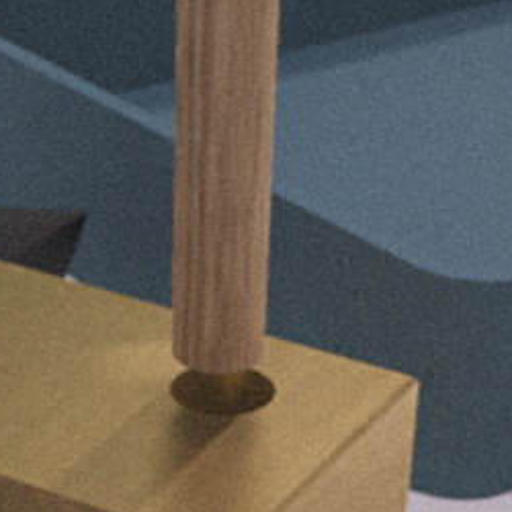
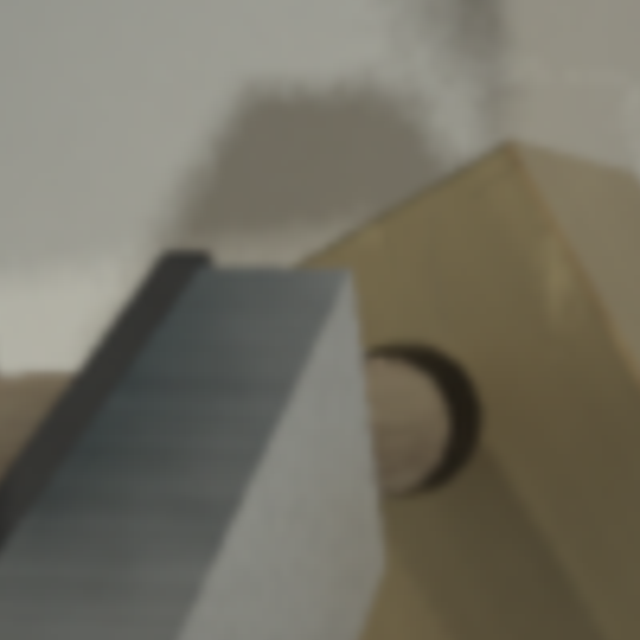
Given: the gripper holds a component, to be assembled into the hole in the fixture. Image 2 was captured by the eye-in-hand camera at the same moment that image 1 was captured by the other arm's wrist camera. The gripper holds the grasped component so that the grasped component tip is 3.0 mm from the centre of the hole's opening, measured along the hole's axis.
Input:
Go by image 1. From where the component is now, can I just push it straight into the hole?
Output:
Yes. It's lined up and straight, so push it straight in.
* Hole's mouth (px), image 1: (222, 389)
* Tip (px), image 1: (217, 351)
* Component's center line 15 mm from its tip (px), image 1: (223, 159)
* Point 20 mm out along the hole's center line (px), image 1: (230, 134)
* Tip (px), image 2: (379, 428)
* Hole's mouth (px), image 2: (404, 420)
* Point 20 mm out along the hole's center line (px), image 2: (273, 434)
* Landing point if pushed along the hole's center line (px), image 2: (396, 426)
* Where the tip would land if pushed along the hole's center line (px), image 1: (216, 388)
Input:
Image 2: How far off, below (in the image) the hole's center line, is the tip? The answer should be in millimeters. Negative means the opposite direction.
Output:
0
